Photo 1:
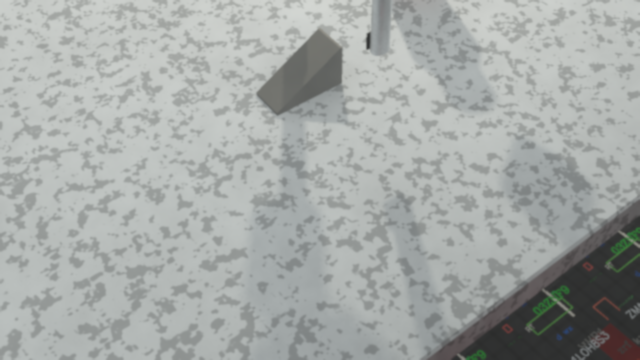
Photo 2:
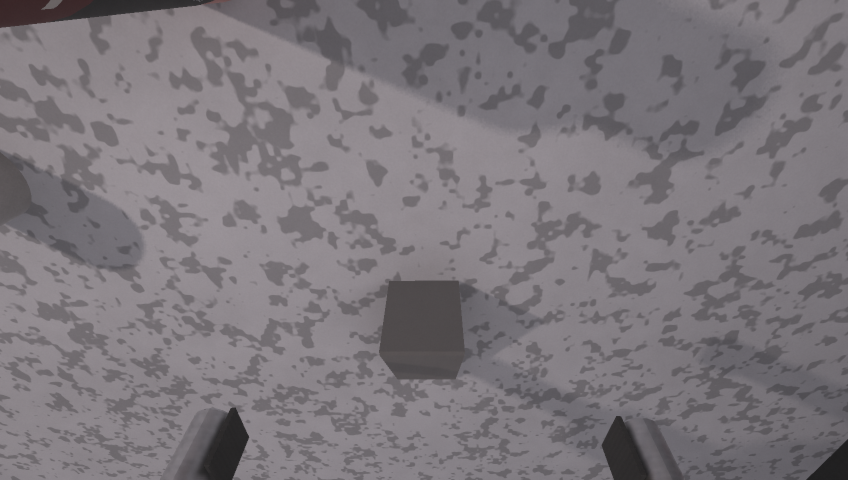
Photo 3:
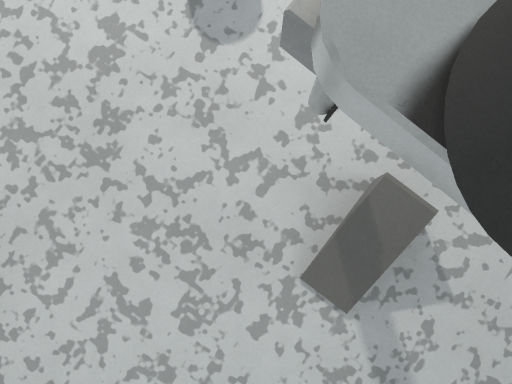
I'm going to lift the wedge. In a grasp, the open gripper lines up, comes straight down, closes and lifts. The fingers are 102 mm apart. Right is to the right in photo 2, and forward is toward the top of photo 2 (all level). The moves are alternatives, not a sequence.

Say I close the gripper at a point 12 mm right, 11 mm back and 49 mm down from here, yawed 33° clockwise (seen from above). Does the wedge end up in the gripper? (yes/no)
no

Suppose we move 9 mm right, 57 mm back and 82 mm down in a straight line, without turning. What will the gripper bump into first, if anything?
The table

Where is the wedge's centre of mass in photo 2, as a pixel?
(424, 340)

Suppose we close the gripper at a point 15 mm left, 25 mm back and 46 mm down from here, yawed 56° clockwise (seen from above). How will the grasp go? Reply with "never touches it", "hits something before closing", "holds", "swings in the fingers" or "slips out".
slips out

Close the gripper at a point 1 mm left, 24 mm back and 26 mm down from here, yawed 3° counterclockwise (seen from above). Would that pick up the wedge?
No.

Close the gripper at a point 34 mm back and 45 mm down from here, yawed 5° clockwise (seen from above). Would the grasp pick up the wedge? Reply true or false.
true

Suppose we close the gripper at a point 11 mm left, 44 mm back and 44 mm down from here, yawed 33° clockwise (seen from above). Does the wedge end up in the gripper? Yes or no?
No

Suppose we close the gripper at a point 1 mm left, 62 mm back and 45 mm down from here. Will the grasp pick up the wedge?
No.

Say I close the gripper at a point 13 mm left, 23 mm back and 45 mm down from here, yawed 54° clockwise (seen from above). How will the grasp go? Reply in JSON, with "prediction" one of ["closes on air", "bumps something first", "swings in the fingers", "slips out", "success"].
{"prediction": "slips out"}
